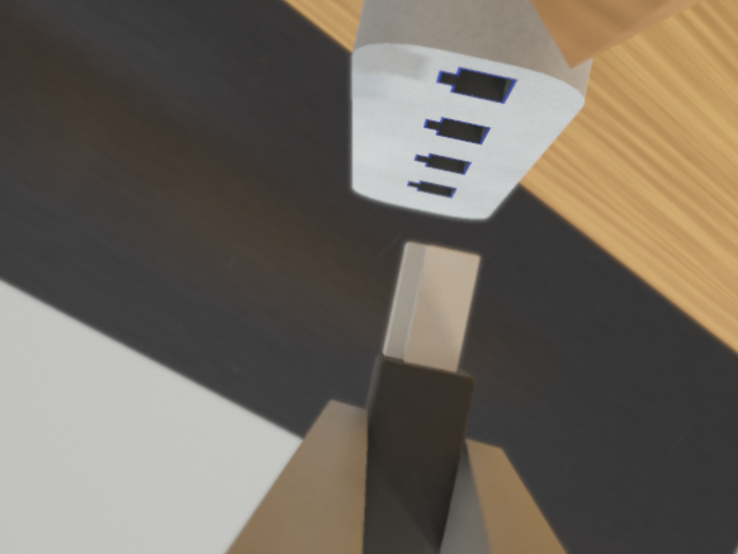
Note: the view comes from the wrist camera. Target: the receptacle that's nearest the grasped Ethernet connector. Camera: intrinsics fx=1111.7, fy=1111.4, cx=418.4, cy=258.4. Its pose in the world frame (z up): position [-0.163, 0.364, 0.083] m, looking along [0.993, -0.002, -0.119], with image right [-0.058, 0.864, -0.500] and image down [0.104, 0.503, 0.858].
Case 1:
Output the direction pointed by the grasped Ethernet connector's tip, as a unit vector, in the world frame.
[-0.09, -0.32, -0.94]
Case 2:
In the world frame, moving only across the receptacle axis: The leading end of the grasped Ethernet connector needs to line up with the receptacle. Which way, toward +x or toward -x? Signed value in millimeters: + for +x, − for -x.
0.0
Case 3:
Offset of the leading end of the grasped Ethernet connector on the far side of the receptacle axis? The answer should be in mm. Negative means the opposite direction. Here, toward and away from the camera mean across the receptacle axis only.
0.0
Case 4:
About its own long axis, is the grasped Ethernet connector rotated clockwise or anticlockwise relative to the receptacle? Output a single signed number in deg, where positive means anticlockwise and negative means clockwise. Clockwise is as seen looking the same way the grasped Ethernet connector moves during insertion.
-3
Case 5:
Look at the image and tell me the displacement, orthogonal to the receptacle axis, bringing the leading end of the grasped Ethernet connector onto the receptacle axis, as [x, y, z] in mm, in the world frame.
[0.0, 0.0, 0.0]
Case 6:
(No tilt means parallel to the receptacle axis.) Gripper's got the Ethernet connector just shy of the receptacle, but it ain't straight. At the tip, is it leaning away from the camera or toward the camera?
Toward
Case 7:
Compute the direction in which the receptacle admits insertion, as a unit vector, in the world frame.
[0.00, -0.32, -0.95]
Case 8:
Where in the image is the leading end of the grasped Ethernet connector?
(449, 250)
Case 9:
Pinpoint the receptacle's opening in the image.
(482, 86)
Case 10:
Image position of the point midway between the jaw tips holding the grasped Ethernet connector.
(405, 456)
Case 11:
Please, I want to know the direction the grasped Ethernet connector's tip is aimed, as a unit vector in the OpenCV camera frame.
[0.20, -0.98, 0.02]
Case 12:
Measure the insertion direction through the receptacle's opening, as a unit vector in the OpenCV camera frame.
[0.20, -0.97, 0.11]
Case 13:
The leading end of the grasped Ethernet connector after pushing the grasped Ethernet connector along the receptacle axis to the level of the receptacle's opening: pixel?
(482, 86)
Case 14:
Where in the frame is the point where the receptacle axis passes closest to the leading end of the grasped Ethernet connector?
(449, 250)
